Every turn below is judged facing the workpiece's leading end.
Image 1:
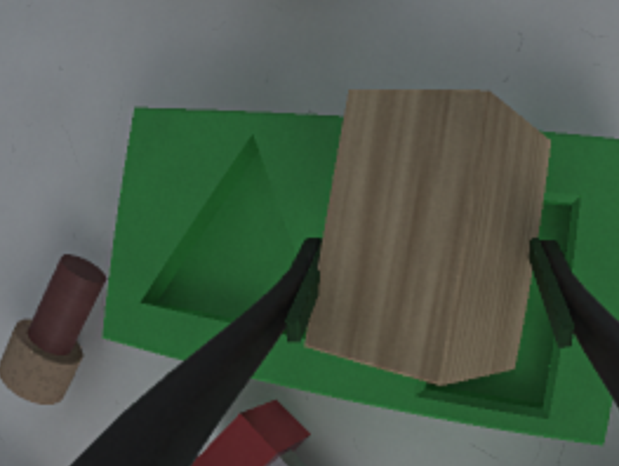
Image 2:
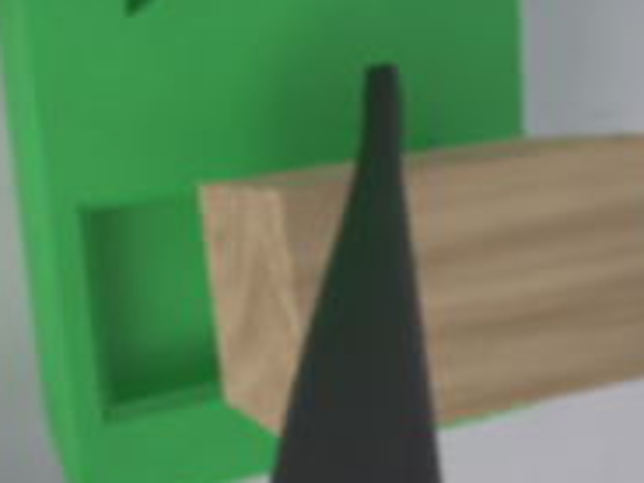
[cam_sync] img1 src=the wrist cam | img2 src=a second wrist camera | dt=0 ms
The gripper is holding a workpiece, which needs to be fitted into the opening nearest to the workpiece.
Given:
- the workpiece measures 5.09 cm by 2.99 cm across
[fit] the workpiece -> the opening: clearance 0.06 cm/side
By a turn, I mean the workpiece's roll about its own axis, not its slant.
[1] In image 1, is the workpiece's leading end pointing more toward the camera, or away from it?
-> away
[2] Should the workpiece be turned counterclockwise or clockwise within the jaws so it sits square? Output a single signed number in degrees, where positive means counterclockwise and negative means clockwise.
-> -10
